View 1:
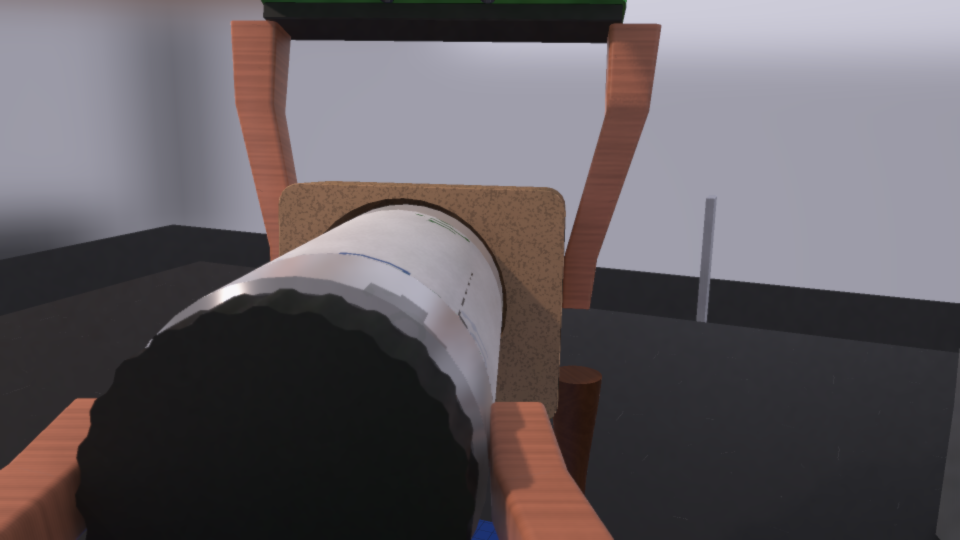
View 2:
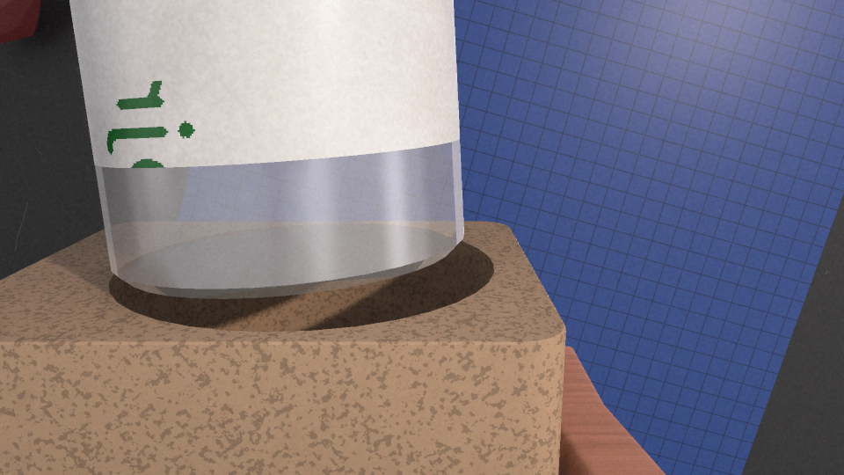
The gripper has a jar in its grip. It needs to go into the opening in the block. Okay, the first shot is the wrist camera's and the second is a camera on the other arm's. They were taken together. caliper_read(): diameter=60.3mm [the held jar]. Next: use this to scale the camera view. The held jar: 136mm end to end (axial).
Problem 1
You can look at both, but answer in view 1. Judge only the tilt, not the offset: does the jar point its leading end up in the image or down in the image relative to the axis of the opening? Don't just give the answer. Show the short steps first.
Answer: Leading end at (406, 299)
50 mm back along its center line: (379, 342)
If it were straight, that would be at (367, 334)
The difference has a component of 7.8 px down in the image
At about 3.91 px/mm, that's 7.8 / 3.91 = 2.0 mm
Its back end leans asin(2.0 / 50) = 2° that way, so its leading end points up in the image
=> up
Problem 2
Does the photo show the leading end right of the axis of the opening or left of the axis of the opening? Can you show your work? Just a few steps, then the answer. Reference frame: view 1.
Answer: Leading end at (406, 299), opening at (402, 303)
Gap along the axis ≈ 2.5 mm
Pushed straight in, it lands at (408, 298)
Its miss has a component of 6.6 px right
Scale that way ≈ 3.1 px/mm
Offset = 6.6 / 3.1 = 2.1 mm
=> right
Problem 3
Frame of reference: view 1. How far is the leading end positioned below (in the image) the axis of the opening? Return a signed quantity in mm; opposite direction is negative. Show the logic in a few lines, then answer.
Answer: Leading end at (406, 299), opening at (402, 303)
Gap along the axis ≈ 2.5 mm
Pushed straight in, it lands at (408, 298)
Its miss has a component of 5.2 px up in the image
Scale that way ≈ 3.11 px/mm
Offset = 5.2 / 3.11 = 1.7 mm
=> -1.7
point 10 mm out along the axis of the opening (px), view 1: (395, 309)
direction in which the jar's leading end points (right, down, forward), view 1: [0.05, -0.17, 0.98]
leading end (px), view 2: (295, 253)
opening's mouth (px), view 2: (309, 263)
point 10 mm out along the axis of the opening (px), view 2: (307, 209)
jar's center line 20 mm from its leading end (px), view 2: (284, 140)
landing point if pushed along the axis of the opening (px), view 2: (296, 266)
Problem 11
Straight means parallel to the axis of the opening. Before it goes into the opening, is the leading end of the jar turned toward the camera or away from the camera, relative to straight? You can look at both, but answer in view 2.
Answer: toward
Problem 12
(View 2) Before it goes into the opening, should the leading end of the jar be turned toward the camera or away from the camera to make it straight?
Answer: away
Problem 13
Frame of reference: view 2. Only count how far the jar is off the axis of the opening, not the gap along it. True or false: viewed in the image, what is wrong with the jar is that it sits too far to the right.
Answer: False
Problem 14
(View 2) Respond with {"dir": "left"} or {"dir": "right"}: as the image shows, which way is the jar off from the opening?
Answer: {"dir": "left"}
